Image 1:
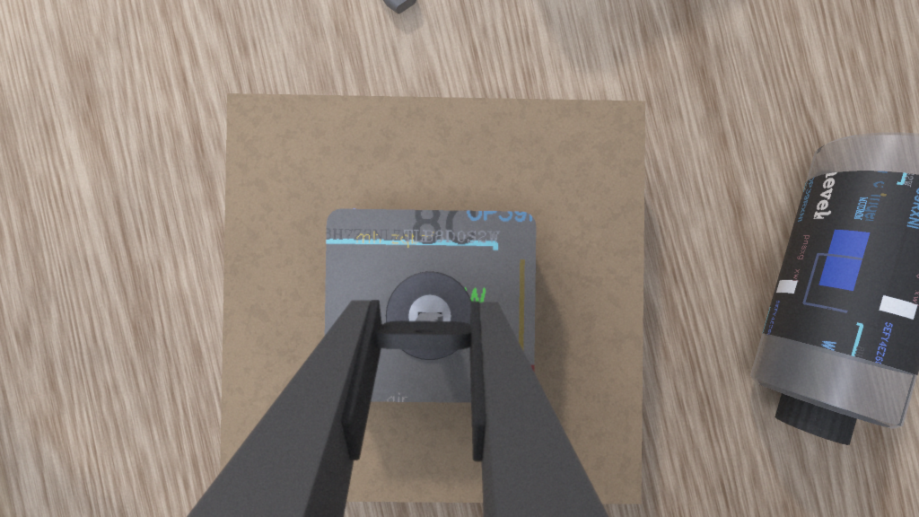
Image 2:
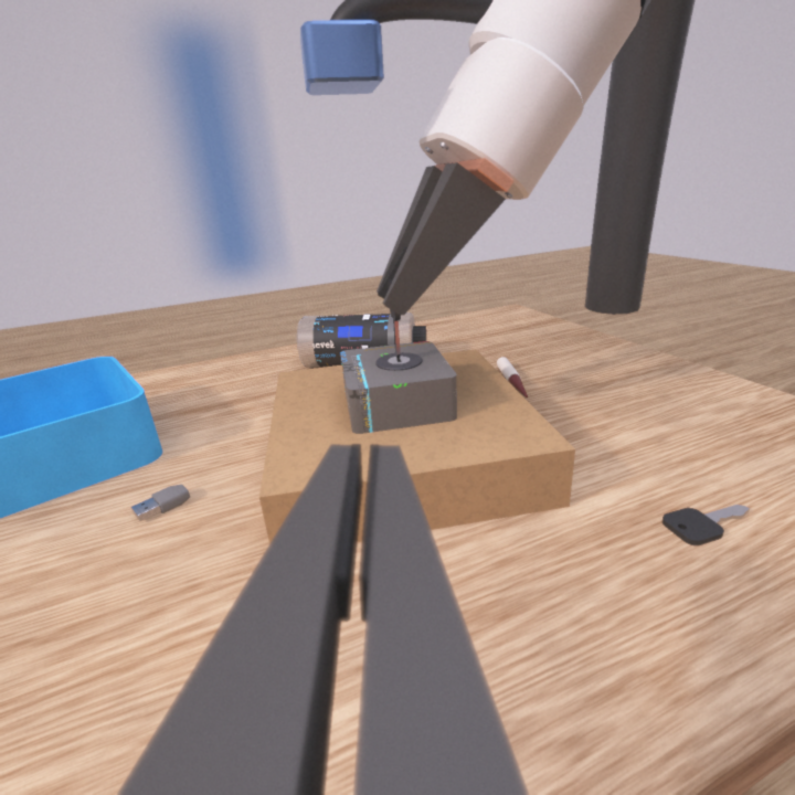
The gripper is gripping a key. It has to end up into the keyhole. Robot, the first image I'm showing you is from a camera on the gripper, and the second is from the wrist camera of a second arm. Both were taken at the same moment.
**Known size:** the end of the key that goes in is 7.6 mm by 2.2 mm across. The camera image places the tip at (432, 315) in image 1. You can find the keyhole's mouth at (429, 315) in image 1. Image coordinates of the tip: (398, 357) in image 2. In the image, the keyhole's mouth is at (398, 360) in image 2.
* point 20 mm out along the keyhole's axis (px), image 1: (425, 324)
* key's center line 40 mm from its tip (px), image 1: (423, 337)
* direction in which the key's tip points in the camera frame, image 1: [-0.01, 0.01, 1.00]
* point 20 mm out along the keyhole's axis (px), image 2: (396, 328)
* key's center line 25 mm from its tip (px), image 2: (395, 317)
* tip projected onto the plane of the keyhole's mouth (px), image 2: (398, 359)
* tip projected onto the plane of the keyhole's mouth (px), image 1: (432, 315)
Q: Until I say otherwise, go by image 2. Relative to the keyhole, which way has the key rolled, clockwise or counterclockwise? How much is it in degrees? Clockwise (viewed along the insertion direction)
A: 0 degrees
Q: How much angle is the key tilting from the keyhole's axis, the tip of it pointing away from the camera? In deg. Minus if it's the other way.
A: 0
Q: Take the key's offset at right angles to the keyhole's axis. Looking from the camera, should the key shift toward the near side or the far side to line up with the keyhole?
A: Near side
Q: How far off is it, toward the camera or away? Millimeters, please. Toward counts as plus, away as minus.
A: -1.0 mm
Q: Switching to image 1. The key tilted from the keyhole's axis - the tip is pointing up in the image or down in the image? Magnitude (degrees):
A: 0 degrees
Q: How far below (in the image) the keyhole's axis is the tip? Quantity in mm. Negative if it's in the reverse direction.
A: -0.3
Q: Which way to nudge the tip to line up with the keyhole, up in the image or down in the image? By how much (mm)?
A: down, 0.3 mm
